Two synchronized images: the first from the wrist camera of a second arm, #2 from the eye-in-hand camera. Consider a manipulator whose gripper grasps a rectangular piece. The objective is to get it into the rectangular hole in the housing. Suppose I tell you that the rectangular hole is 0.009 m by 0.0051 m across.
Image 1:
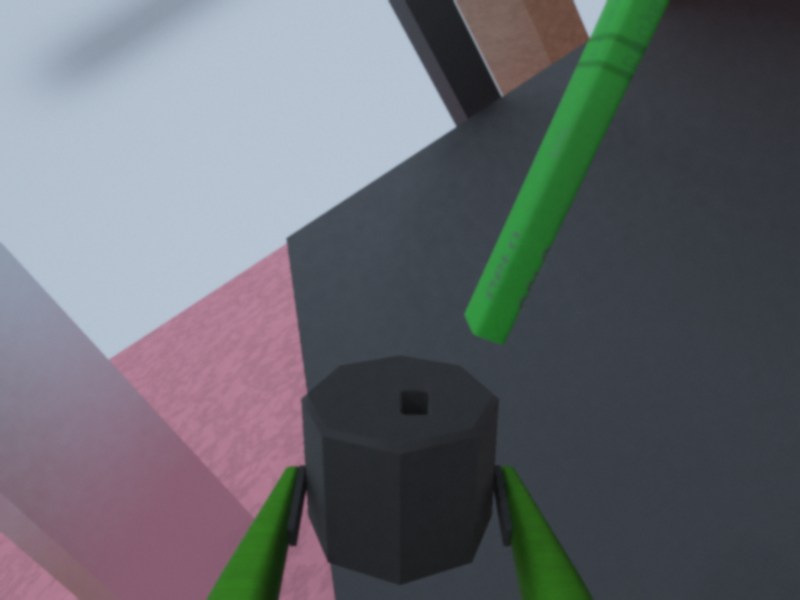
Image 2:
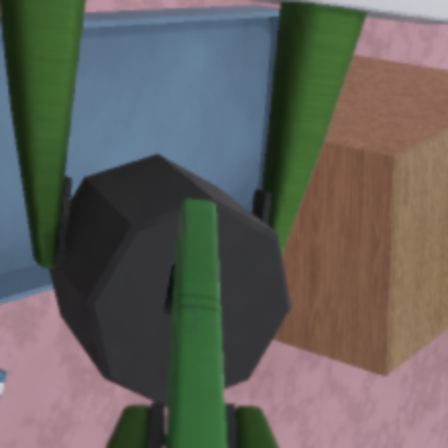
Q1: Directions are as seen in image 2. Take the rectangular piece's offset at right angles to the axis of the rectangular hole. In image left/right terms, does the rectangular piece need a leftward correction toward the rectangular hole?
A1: No
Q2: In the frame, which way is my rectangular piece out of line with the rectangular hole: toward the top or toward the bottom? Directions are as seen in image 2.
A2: top
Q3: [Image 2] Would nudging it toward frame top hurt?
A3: Yes
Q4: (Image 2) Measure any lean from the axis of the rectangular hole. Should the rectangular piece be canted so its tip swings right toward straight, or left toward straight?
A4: Left
